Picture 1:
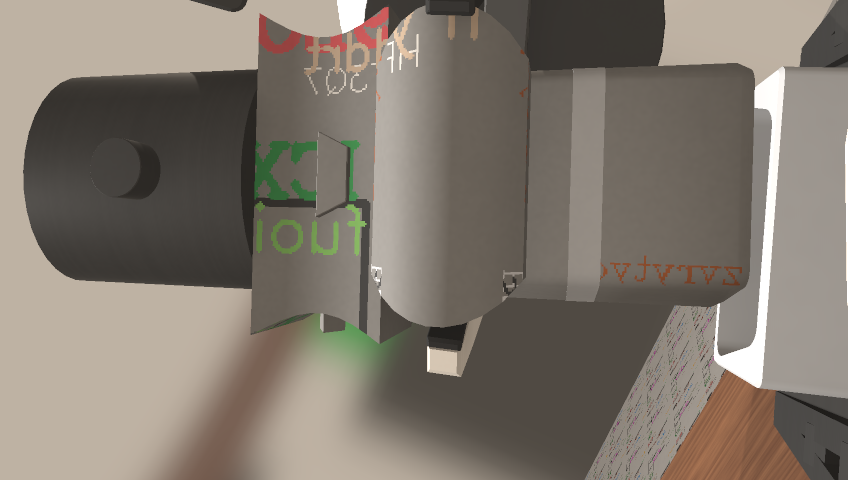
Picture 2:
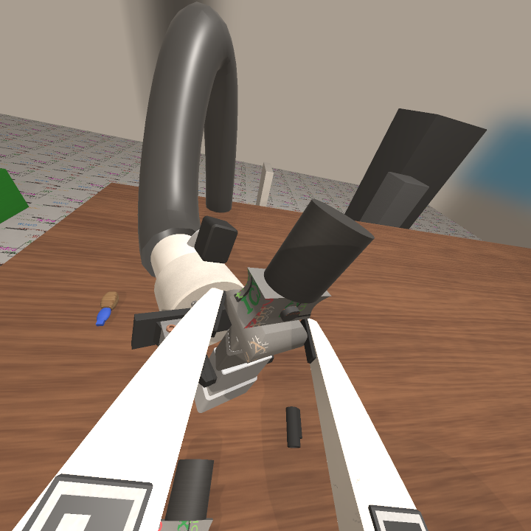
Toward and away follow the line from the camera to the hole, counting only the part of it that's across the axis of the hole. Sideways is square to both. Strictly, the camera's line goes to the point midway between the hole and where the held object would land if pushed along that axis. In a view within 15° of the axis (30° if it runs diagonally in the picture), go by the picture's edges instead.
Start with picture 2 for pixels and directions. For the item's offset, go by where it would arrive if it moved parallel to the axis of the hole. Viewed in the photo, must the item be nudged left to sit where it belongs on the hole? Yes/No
No
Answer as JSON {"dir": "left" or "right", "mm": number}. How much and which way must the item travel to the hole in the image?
{"dir": "right", "mm": 3.0}
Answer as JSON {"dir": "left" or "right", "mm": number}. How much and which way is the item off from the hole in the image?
{"dir": "left", "mm": 3.0}
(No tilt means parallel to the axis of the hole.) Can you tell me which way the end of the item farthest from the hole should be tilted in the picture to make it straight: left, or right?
Left
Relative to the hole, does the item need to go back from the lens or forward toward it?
Back from the lens, 4.8 mm.
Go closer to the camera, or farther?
Farther.
